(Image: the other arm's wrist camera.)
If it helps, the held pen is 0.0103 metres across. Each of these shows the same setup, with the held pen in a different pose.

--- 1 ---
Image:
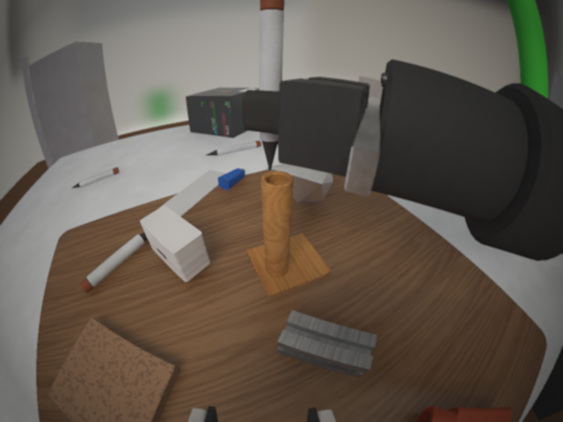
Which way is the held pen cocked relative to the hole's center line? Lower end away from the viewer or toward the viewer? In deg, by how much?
1° toward

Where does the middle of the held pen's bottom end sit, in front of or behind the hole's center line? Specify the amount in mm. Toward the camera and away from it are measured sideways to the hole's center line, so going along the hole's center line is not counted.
4.5 mm behind
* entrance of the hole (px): x=277, y=178
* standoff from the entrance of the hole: 2.2 mm

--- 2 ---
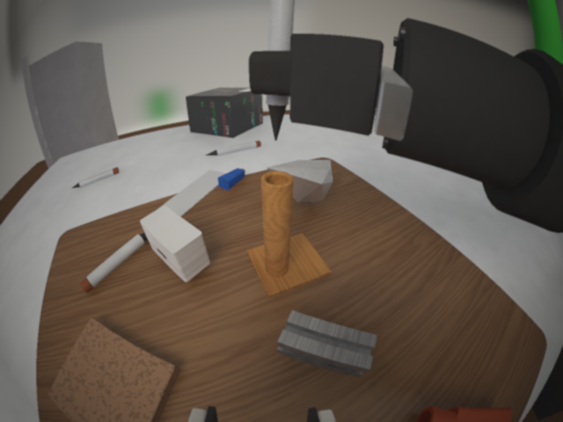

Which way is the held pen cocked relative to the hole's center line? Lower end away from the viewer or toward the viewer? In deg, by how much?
4° toward

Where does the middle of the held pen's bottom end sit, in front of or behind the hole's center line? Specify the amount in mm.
1.2 mm behind
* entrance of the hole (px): x=277, y=178
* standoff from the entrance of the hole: 19.7 mm

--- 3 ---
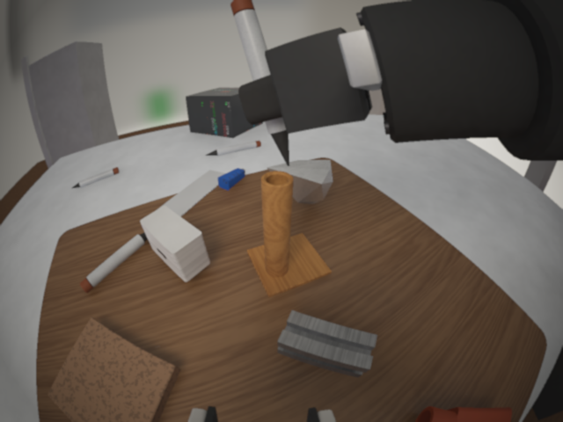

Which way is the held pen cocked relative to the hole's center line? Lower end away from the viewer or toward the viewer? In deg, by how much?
13° toward

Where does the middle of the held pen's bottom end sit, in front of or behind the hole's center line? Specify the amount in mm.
2.1 mm in front
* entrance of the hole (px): x=277, y=178
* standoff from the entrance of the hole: 8.0 mm

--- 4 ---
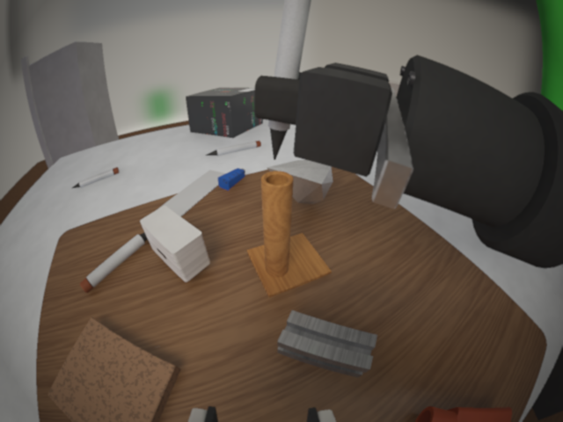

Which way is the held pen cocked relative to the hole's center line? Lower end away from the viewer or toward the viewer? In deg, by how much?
3° away

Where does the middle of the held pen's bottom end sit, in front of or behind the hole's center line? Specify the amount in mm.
2.1 mm behind
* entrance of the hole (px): x=277, y=178
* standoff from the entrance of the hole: 9.2 mm

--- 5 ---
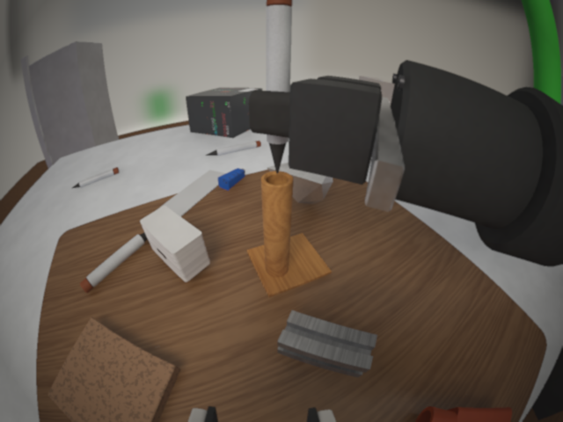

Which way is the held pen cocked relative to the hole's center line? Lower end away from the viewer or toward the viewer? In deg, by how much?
0°

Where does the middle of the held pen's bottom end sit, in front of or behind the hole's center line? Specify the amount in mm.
0.0 mm
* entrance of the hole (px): x=277, y=178
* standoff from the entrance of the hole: 2.9 mm

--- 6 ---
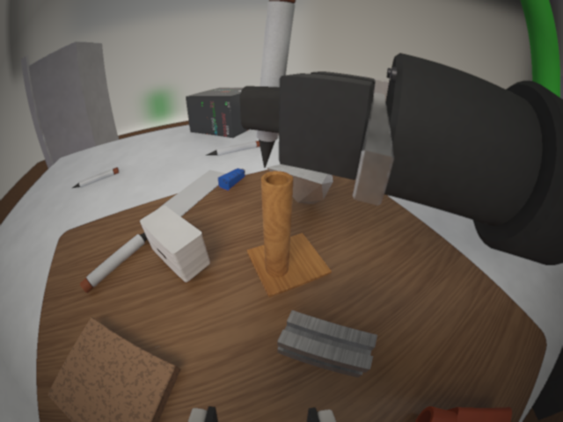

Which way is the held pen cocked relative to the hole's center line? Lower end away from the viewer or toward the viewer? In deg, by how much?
6° away

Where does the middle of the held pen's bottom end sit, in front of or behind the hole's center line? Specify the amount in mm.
3.1 mm behind
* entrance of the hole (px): x=277, y=178
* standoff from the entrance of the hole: 4.4 mm

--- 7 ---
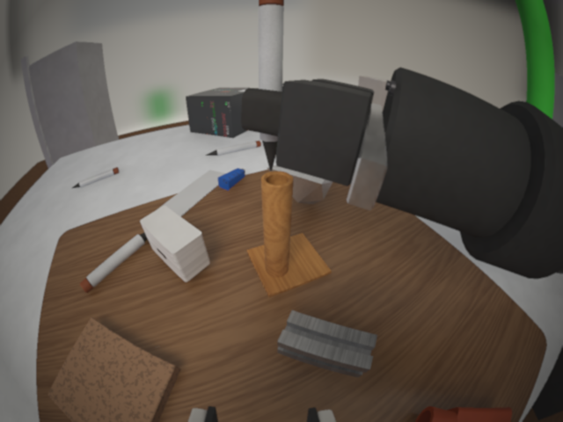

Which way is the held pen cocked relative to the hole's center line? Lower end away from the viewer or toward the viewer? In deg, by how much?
0°

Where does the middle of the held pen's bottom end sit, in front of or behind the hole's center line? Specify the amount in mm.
1.6 mm behind
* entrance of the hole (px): x=277, y=178
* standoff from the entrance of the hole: 3.4 mm
